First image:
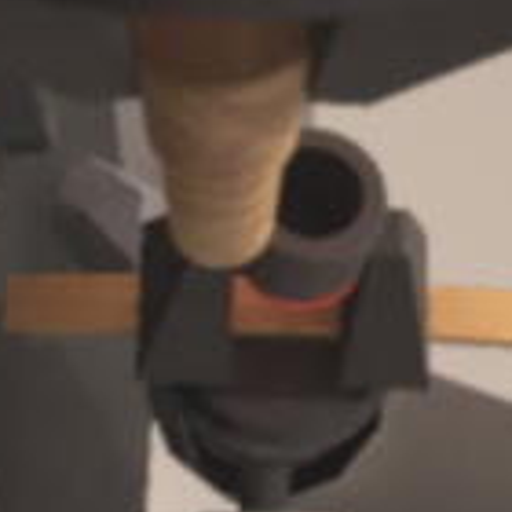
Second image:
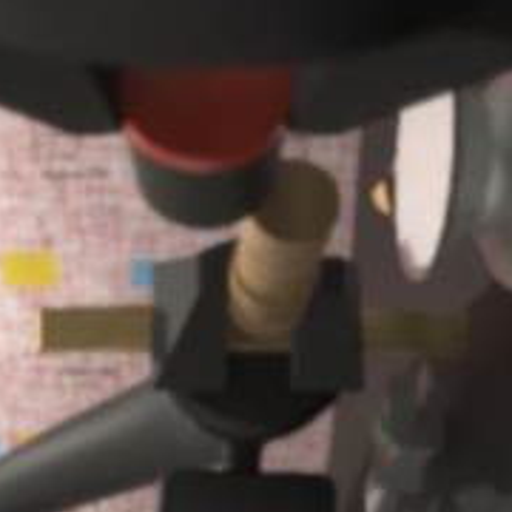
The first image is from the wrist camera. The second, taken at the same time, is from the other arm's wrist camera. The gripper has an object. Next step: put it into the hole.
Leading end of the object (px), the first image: (219, 219)
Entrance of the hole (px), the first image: (313, 191)
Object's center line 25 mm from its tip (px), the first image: (221, 144)
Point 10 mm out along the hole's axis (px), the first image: (320, 163)
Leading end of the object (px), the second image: (293, 199)
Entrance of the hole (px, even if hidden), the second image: (205, 166)
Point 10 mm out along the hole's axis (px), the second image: (205, 192)
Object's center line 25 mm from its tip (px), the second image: (279, 254)
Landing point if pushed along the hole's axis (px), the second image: (294, 197)
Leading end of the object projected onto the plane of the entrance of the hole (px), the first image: (219, 221)

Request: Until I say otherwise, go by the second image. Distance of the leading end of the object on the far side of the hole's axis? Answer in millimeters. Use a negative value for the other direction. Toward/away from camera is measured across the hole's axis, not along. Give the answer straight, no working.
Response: -3.2

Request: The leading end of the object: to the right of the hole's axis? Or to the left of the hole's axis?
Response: Right

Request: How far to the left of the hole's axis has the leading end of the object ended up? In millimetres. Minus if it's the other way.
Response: -13.8

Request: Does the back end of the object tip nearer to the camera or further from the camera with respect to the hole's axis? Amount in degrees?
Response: 0.6° nearer
